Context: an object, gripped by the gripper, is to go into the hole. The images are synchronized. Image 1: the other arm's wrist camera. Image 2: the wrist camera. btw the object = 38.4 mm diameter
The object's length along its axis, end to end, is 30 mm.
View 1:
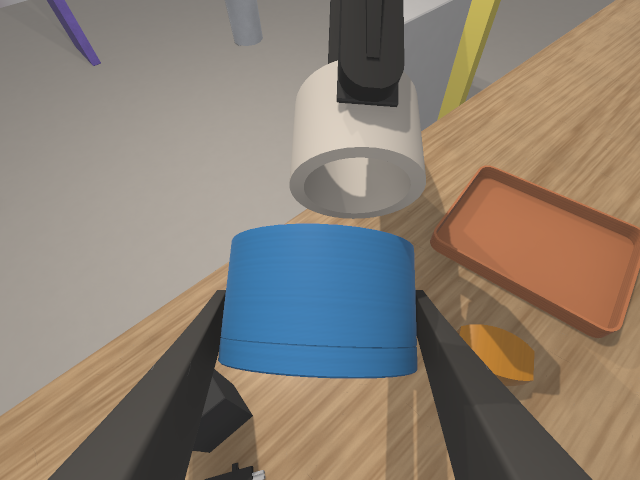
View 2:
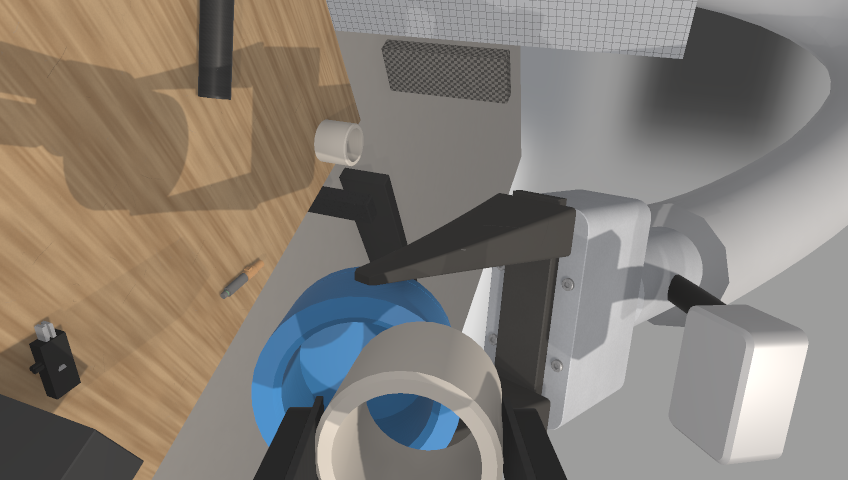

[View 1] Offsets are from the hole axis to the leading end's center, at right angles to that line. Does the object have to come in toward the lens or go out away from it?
out
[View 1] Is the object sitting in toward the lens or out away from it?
in
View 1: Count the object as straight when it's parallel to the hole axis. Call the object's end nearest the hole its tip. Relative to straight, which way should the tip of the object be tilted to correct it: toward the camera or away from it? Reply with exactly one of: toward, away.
away
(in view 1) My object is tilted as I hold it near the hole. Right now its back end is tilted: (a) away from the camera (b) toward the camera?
a
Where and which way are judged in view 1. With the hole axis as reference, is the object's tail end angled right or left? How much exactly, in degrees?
1° left
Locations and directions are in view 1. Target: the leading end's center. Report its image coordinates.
x=356, y=189
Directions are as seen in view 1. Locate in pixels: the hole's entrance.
x=322, y=250
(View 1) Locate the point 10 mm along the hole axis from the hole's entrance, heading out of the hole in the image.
x=323, y=221
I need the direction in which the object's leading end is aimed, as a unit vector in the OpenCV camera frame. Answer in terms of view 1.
[-0.03, 0.93, -0.38]
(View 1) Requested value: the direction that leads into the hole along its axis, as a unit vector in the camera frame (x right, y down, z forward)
[-0.04, 0.97, -0.25]
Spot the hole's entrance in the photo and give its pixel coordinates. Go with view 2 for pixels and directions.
x=356, y=397
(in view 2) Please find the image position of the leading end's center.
x=424, y=394
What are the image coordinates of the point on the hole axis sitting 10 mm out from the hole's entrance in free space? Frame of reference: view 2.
x=352, y=415
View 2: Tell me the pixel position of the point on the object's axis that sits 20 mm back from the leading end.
x=413, y=436
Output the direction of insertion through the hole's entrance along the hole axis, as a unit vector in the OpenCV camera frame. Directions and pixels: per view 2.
[-0.01, -0.19, 0.98]
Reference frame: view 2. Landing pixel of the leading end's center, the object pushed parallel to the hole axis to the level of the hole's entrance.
x=423, y=371
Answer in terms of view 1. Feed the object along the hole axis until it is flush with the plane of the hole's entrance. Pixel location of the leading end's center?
x=355, y=237
